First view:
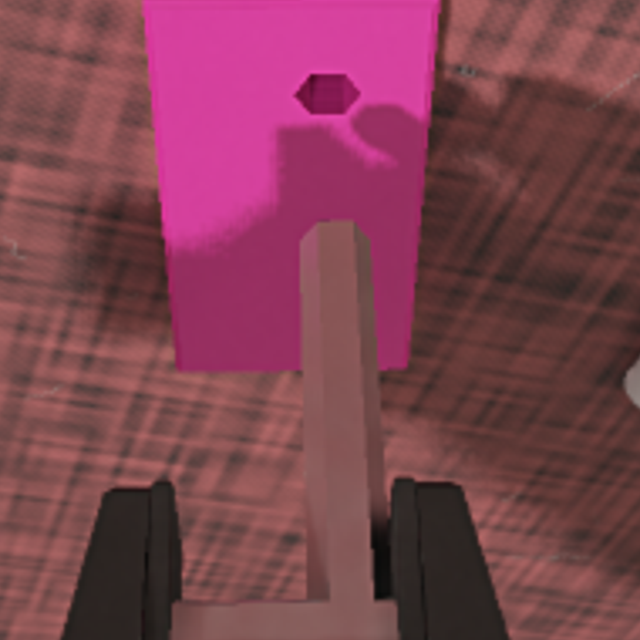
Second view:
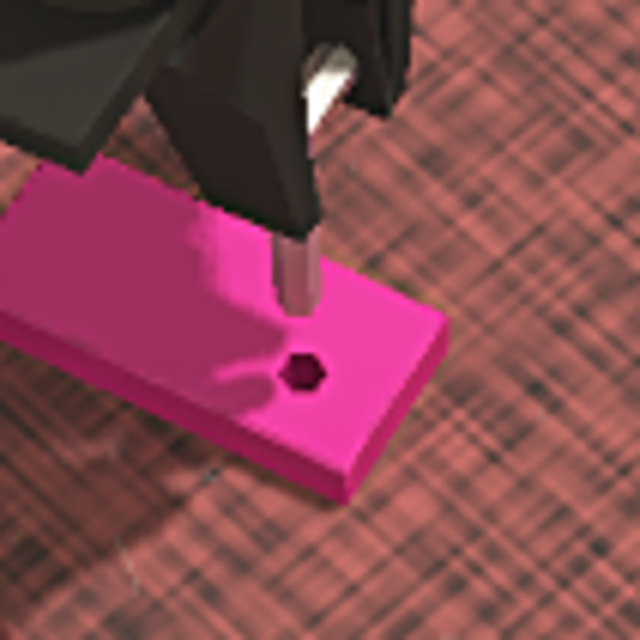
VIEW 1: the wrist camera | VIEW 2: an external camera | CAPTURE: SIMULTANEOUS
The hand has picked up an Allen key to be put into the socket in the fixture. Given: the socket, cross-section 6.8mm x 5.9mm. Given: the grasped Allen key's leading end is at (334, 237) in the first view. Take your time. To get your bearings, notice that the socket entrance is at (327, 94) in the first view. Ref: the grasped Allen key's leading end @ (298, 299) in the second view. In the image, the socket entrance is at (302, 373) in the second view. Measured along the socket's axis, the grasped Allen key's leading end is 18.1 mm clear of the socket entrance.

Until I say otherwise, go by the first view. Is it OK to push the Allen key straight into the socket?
Yes. It's lined up and straight, so slide it straight in.
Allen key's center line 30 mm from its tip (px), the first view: (348, 549)
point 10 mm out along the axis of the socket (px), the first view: (330, 170)
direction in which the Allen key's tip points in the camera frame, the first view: [-0.03, -0.68, 0.74]
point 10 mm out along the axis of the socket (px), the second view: (300, 332)
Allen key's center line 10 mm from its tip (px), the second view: (295, 256)
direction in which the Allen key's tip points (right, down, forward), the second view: [0.03, 0.49, 0.87]
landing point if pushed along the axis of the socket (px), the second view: (303, 374)
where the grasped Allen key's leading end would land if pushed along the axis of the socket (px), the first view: (328, 93)
